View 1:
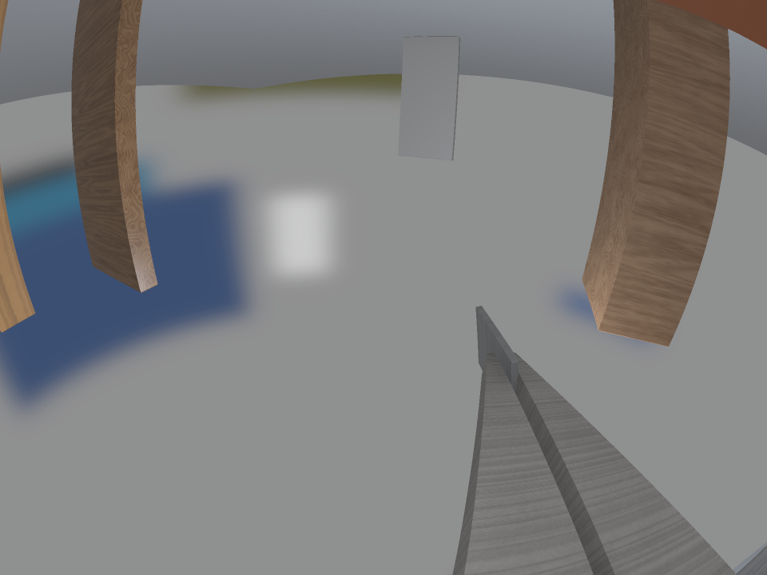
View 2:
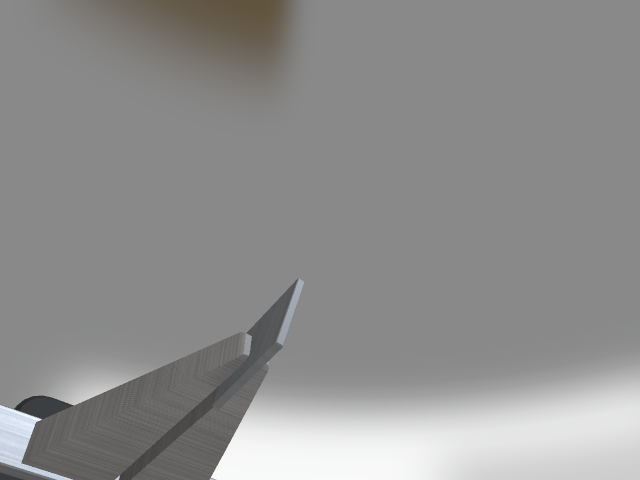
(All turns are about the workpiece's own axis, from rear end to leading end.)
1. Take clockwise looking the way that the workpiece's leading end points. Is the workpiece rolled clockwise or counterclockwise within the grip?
Counterclockwise
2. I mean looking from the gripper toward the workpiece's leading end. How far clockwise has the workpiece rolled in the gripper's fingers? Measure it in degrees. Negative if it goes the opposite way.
-13.0
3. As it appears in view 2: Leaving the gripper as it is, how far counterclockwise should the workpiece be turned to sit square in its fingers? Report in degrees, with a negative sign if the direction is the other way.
13.0
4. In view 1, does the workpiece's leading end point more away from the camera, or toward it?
Away
